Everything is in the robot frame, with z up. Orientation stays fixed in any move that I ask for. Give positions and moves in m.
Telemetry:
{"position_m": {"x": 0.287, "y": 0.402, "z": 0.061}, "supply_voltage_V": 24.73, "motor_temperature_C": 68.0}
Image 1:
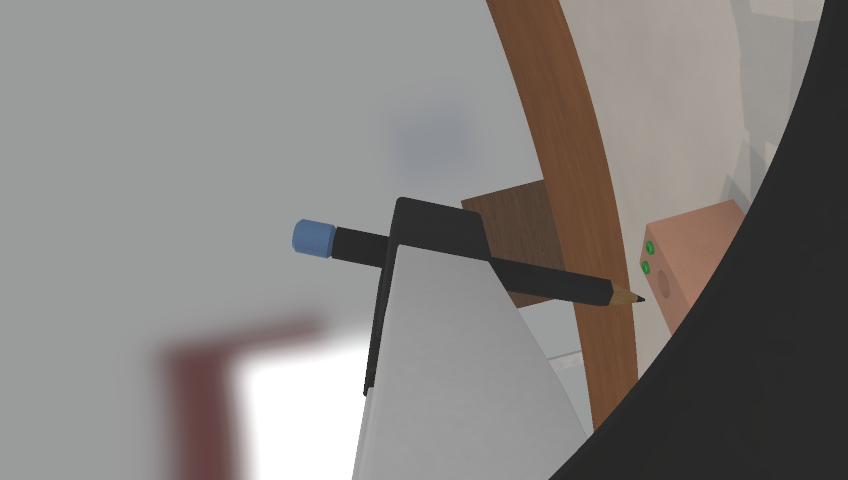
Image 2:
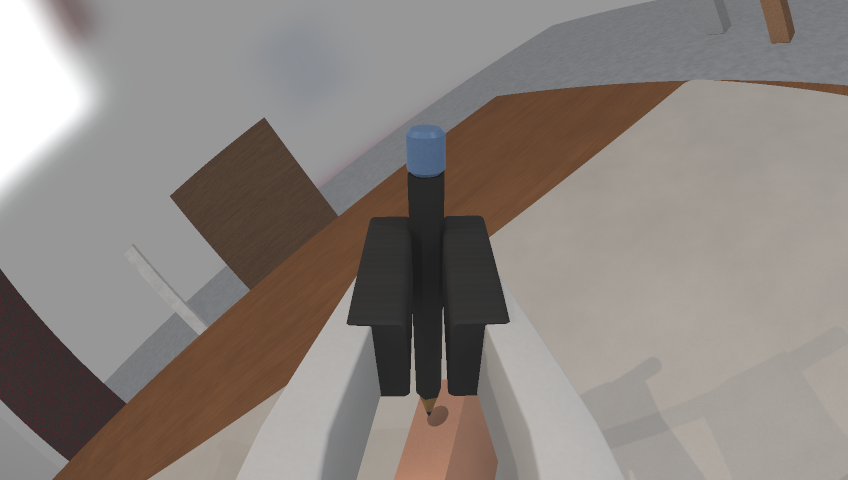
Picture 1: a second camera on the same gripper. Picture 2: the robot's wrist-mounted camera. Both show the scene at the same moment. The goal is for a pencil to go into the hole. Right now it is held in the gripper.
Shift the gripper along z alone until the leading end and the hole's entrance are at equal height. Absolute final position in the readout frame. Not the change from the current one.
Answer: {"x": 0.287, "y": 0.402, "z": 0.052}
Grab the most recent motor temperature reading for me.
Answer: 68.0 C
